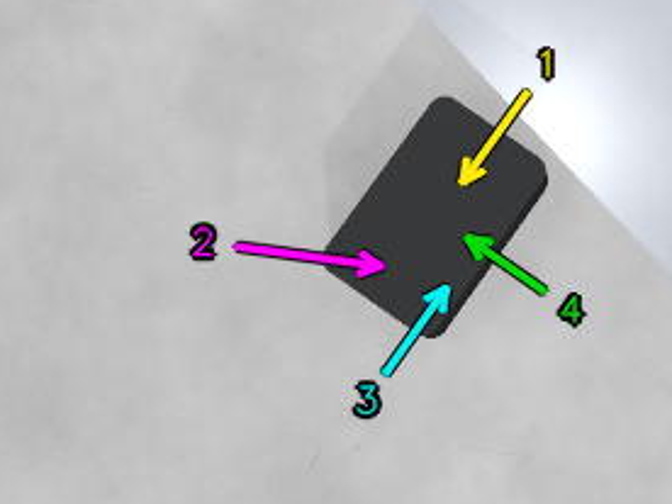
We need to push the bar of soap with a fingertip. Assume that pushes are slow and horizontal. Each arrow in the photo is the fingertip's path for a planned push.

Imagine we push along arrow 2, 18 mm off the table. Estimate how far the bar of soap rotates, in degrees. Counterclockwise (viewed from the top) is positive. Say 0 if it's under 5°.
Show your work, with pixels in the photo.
The push goes from (238, 246) to (380, 266).
In the photo, it goes mostly right.
The center of mass is at (438, 218). Projected to the push's height, it's at (435, 215).
The push's line passes below the center of mass.
Pushing right, below the center of mass, turns it counterclockwise.
Answer: 22
